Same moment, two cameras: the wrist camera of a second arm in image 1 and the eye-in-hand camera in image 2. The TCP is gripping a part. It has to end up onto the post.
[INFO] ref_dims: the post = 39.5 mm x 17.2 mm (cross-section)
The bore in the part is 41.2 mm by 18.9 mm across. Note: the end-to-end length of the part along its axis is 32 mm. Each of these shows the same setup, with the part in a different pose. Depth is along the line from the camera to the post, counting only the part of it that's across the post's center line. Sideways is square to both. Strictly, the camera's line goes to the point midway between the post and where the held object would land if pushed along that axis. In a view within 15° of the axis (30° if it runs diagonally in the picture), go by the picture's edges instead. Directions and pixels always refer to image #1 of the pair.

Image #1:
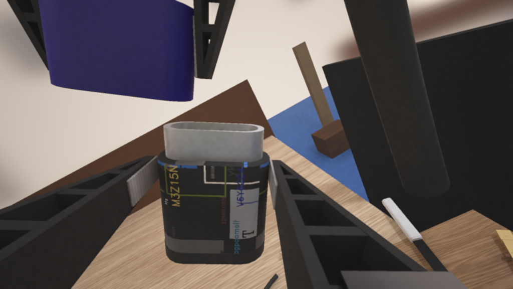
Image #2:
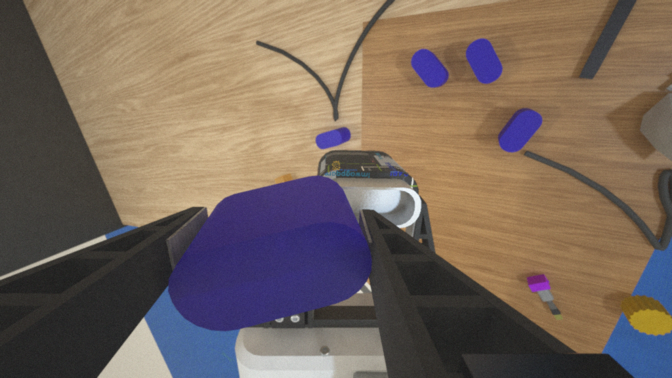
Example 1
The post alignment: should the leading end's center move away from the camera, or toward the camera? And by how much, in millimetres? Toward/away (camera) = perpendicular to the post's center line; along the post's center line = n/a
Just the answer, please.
toward, 12.8 mm

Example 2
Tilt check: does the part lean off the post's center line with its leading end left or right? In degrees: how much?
left, 5°

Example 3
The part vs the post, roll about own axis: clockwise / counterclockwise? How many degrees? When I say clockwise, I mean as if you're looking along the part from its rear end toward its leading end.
counterclockwise, 13°

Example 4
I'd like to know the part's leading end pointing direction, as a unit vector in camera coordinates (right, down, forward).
[-0.16, 0.94, 0.31]

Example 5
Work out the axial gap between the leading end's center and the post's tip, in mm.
11.9 mm

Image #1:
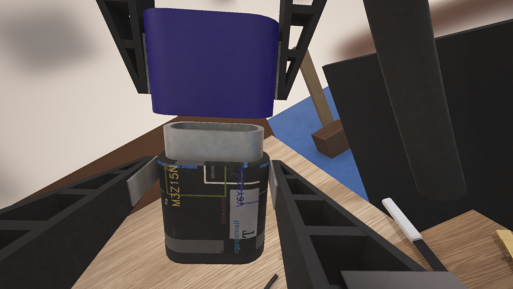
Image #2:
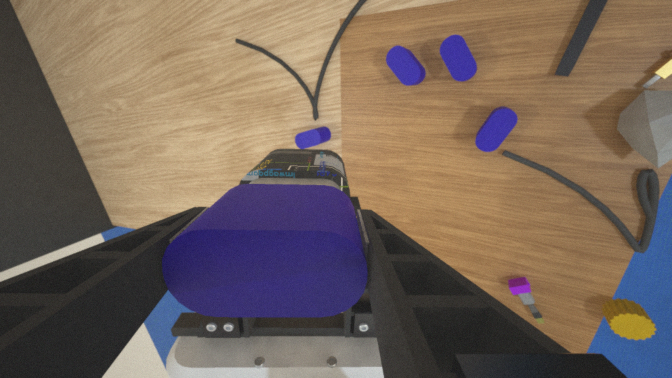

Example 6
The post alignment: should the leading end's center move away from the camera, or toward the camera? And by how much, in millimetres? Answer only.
0.0 mm

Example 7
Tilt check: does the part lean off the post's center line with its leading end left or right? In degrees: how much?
0°

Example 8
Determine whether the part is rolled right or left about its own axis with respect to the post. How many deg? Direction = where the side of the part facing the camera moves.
0°

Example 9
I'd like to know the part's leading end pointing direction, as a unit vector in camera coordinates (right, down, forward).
[-0.05, 0.96, 0.27]

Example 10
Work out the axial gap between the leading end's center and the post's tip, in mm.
5.4 mm

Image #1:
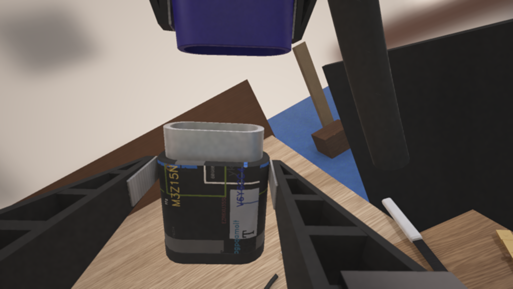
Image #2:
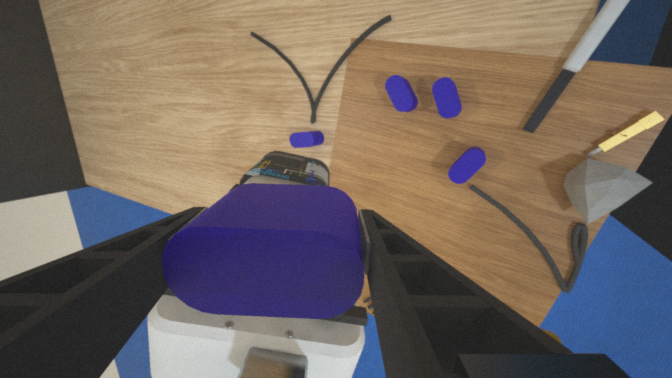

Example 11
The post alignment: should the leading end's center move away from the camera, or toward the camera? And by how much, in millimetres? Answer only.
toward, 8.9 mm

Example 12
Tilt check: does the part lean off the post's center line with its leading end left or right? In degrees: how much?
right, 3°

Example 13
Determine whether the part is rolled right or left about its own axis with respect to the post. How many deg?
right, 11°

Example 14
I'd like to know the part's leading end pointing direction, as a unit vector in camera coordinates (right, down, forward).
[0.01, 0.96, 0.28]

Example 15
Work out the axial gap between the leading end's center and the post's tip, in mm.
29.8 mm

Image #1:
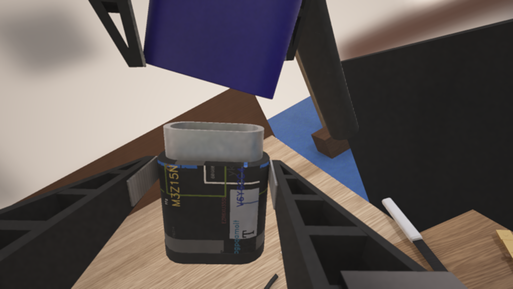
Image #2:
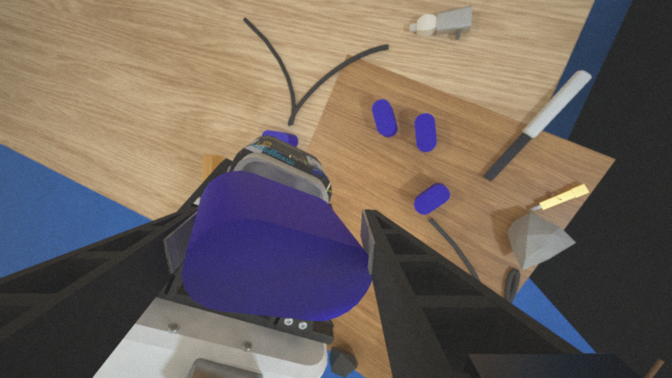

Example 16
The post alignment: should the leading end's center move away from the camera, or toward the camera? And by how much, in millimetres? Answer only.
away, 4.2 mm

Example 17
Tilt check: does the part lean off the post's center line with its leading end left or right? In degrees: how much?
left, 13°

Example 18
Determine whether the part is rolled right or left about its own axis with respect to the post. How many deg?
0°

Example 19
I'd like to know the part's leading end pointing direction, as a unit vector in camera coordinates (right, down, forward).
[-0.27, 0.93, 0.26]

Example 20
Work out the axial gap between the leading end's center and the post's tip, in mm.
17.0 mm

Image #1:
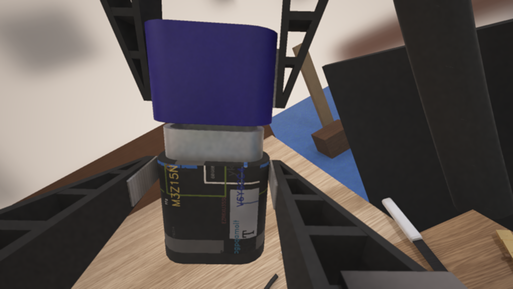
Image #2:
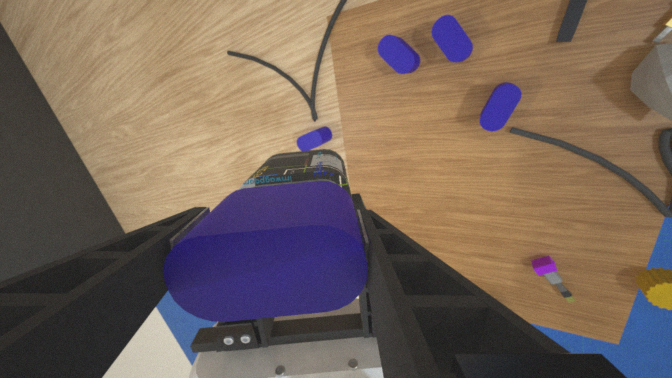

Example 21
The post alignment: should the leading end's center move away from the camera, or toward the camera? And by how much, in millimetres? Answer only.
toward, 0.7 mm

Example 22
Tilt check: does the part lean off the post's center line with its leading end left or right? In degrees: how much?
0°

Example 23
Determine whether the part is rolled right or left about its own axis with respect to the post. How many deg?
0°

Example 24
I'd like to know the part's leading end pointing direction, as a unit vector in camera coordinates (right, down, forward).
[-0.05, 0.96, 0.28]

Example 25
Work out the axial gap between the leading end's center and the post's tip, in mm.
2.6 mm

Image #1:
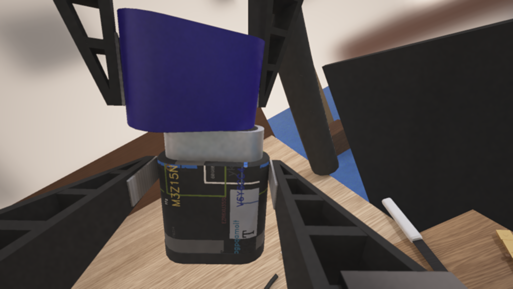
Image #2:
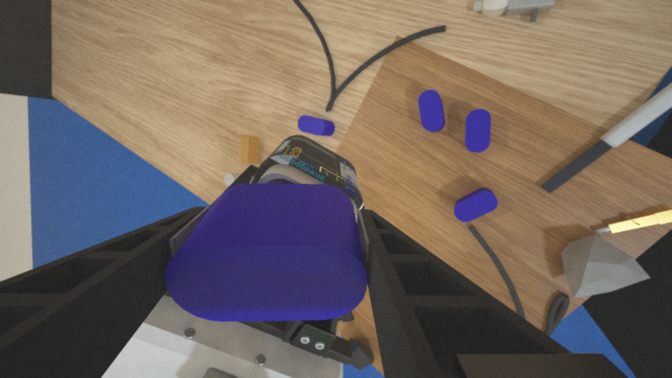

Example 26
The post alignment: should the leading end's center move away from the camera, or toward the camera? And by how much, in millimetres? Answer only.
away, 1.9 mm

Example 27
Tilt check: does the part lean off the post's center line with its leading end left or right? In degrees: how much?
left, 4°

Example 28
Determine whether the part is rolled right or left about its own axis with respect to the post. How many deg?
right, 28°

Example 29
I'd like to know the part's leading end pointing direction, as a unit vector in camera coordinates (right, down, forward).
[-0.12, 0.94, 0.33]

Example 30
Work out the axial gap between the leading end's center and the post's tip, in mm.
1.7 mm
